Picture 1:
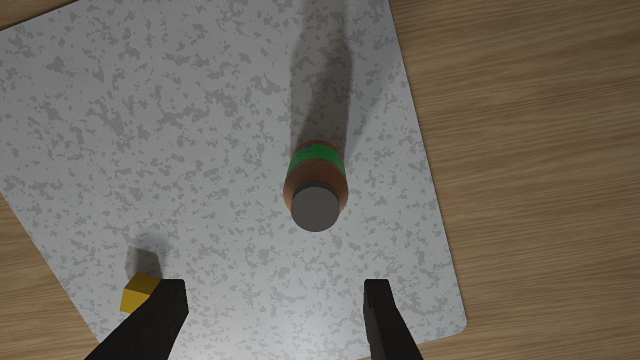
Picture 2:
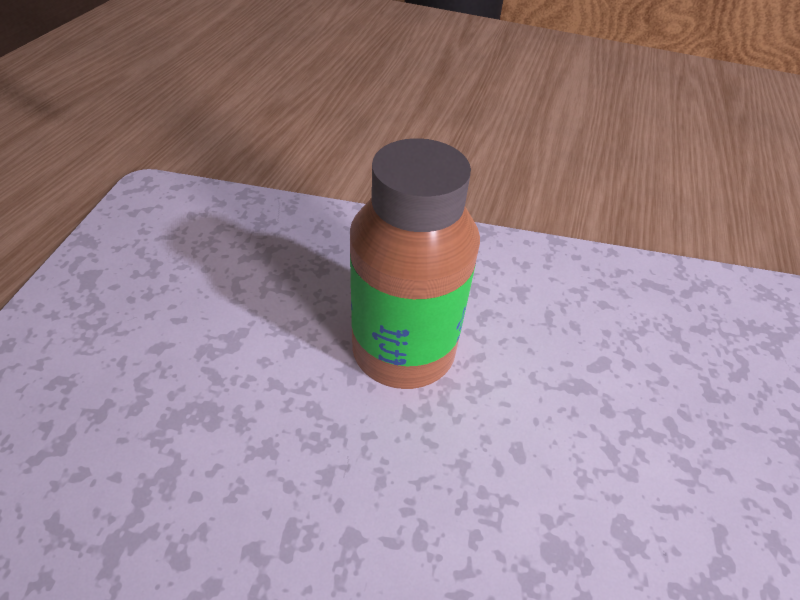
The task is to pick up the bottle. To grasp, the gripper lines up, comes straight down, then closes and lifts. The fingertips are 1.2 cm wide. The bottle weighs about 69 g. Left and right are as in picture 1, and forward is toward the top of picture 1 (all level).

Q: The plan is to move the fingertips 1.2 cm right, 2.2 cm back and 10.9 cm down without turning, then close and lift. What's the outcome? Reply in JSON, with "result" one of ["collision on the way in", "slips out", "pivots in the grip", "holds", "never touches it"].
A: {"result": "slips out"}
